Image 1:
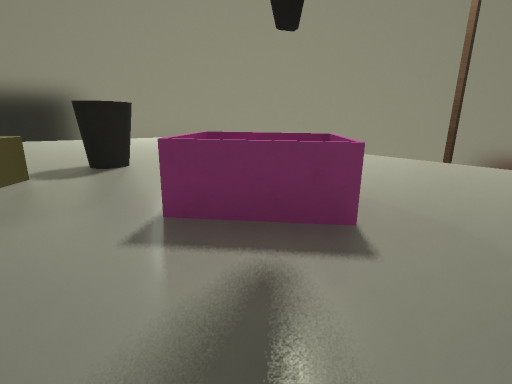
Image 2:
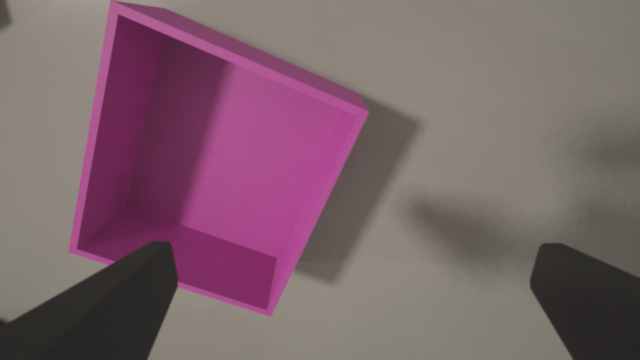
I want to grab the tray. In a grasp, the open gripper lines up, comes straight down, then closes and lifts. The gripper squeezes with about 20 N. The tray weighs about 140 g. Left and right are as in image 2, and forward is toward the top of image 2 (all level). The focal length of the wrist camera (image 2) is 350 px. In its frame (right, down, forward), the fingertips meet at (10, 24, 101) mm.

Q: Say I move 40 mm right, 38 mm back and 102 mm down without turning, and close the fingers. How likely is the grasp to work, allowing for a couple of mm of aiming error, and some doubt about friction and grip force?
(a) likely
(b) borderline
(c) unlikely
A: c

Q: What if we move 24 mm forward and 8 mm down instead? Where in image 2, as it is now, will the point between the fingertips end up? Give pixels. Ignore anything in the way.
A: (355, 177)

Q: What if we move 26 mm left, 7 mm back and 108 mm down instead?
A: (293, 159)

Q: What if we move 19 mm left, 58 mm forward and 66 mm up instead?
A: (139, 114)

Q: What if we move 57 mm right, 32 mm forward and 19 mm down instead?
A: (540, 137)

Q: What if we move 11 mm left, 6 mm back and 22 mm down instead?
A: (316, 237)

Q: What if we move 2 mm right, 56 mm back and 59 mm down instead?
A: (344, 282)

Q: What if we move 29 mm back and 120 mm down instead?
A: (336, 185)
